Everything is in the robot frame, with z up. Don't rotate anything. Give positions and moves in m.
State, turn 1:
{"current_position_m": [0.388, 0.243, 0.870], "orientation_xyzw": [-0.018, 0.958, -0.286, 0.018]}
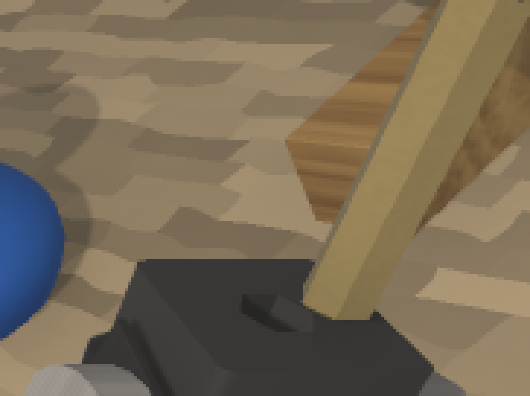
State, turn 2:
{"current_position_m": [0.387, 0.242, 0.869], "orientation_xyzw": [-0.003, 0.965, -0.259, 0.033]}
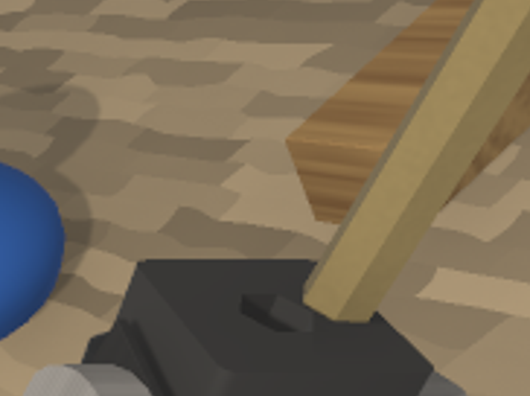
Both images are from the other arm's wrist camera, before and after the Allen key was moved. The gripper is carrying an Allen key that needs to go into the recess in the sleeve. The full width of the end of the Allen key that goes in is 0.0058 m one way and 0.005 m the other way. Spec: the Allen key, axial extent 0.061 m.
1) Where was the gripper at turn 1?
[0.388, 0.243, 0.870]
